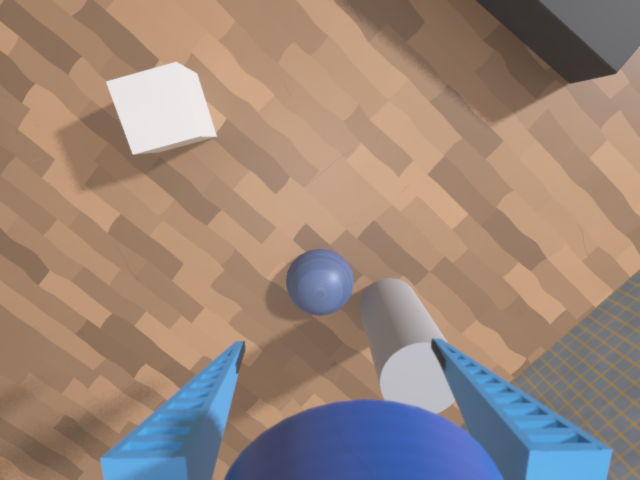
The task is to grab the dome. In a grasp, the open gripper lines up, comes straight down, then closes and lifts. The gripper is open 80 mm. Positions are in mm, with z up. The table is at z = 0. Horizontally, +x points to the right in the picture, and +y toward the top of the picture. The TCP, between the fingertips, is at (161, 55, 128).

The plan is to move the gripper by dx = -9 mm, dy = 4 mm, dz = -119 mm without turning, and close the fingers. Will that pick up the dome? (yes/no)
no
